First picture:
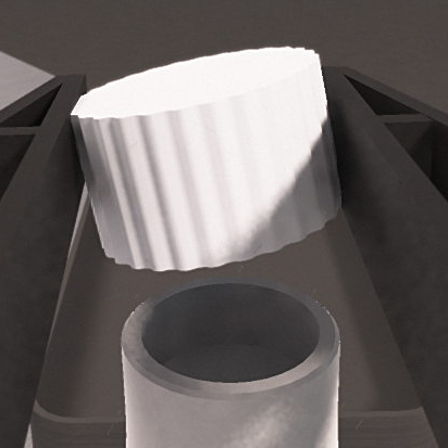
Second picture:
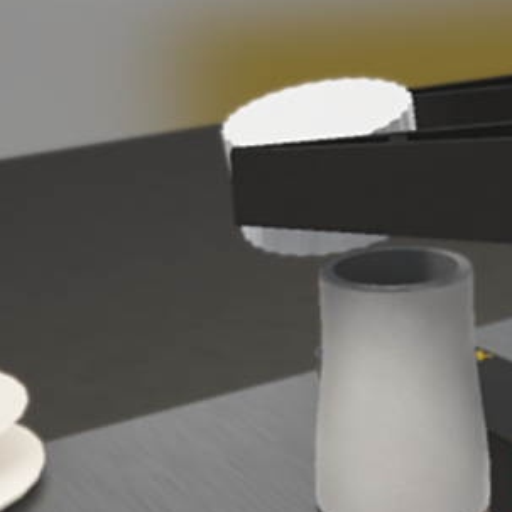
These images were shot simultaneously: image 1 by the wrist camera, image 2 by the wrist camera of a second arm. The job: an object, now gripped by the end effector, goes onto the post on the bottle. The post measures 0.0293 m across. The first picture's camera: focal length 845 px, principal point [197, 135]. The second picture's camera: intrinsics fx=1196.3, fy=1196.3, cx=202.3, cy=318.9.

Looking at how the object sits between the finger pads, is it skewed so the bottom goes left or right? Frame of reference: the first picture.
Right
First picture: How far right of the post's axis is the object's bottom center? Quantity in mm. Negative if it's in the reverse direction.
-0.9
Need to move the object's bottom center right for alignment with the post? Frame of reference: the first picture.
Yes
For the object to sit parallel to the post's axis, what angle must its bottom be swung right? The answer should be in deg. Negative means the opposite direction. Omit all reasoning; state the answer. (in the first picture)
-11
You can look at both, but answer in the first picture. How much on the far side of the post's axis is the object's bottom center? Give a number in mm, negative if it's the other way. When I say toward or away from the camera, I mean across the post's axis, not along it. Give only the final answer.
11.5
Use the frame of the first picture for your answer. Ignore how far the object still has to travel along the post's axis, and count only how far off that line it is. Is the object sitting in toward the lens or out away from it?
out
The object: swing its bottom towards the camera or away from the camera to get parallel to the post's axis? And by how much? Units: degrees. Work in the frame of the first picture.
Away, 5°
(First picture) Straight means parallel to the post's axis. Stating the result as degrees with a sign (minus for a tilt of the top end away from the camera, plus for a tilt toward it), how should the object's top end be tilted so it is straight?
+5°
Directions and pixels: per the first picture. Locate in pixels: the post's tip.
[229, 328]
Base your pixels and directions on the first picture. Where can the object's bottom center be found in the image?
[221, 216]
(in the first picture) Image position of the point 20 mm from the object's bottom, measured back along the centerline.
[192, 82]
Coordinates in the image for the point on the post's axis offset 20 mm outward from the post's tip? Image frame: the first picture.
[227, 192]
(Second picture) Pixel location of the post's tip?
[395, 266]
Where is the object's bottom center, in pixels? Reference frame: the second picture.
[332, 213]
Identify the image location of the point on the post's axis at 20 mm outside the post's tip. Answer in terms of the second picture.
[391, 164]
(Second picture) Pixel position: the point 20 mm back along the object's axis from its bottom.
[315, 114]
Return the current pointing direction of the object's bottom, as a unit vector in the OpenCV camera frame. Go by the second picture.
[0.20, 0.86, 0.47]
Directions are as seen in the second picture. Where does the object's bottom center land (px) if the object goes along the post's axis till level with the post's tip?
[335, 269]
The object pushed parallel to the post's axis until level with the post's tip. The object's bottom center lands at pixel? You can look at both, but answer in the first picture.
[223, 285]
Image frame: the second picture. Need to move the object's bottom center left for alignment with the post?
No
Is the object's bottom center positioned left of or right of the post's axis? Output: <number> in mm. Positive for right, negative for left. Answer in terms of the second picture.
-11.5
